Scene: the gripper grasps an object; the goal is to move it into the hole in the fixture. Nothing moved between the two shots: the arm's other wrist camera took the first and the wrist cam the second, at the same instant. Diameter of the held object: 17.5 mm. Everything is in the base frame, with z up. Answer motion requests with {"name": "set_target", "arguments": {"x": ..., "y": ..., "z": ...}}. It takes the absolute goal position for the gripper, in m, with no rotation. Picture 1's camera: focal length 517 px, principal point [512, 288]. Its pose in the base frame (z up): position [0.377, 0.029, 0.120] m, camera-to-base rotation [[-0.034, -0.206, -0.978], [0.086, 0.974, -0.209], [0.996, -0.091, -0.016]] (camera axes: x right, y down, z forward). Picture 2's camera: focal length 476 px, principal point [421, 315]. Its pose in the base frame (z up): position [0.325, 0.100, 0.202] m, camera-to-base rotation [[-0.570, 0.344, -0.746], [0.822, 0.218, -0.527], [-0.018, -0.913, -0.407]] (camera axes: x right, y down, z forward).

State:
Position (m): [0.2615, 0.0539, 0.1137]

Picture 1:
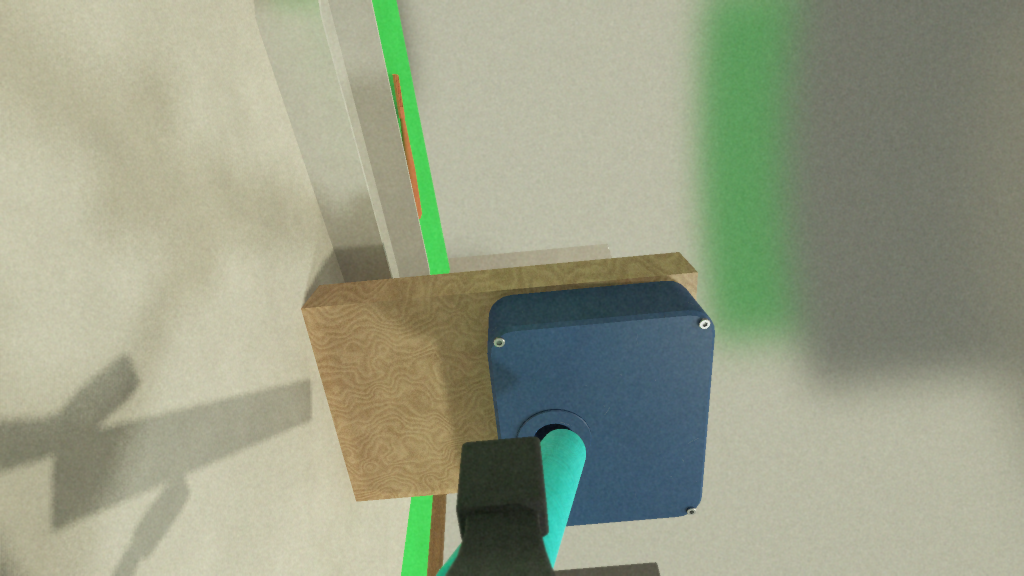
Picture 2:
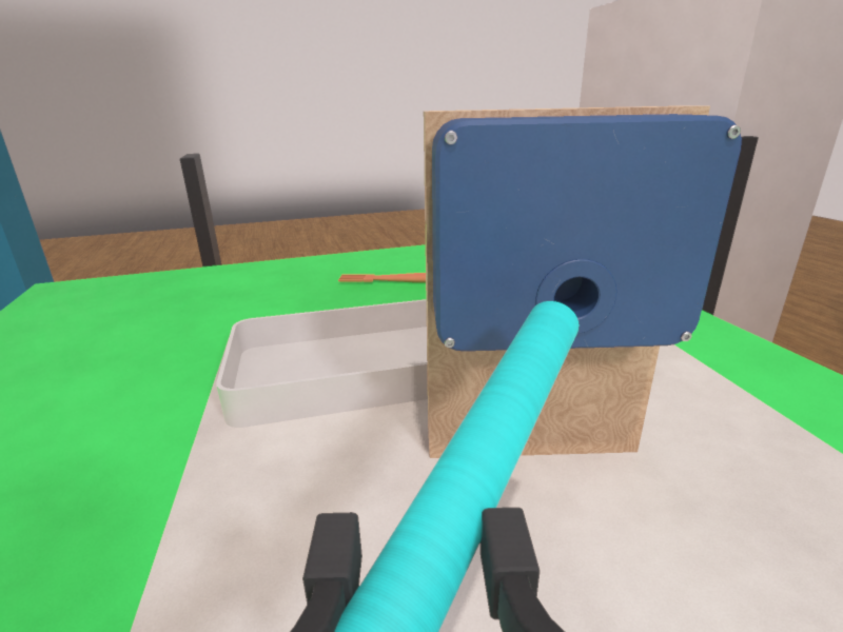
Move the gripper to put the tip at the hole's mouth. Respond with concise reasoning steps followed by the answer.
Now at [0.2615, 0.0539, 0.1137]
Move by [-0.0308, -0.0017, -0.0017]
x: 0.2615 - 0.0308 = 0.2307
y: 0.0539 - 0.0017 = 0.0522
z: 0.1137 - 0.0017 = 0.1120
=> {"name": "set_target", "arguments": {"x": 0.2307, "y": 0.0522, "z": 0.1120}}
